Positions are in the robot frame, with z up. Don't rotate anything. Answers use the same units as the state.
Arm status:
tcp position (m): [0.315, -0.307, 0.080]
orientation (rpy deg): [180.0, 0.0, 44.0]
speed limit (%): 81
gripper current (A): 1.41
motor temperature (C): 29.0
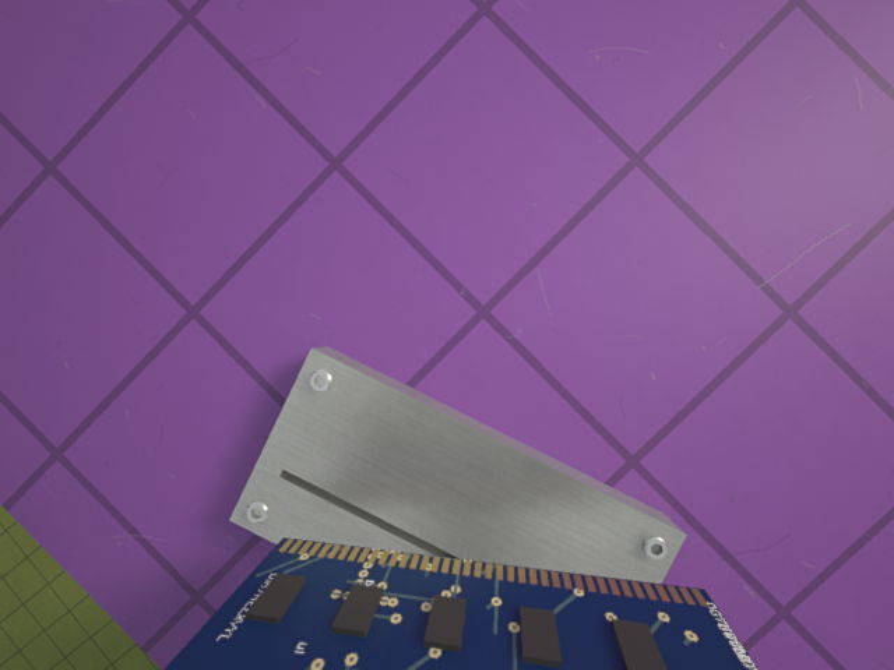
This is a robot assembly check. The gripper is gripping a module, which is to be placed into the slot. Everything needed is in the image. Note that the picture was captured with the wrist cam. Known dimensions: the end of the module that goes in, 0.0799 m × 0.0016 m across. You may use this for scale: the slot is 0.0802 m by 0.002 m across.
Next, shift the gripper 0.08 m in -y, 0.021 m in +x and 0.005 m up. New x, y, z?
[0.336, -0.387, 0.085]

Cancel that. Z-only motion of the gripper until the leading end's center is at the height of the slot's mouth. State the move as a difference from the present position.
[0.000, 0.000, -0.013]
